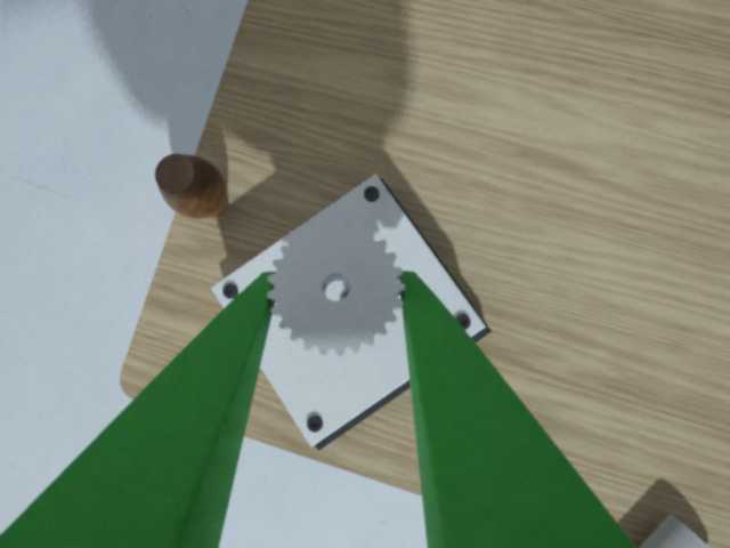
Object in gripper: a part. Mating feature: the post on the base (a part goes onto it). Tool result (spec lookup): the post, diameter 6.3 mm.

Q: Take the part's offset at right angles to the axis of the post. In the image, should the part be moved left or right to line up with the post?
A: Right

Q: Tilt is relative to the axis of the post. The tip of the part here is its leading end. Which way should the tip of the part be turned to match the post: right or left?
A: Right

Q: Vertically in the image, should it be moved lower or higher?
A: Lower

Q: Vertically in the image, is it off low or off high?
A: High
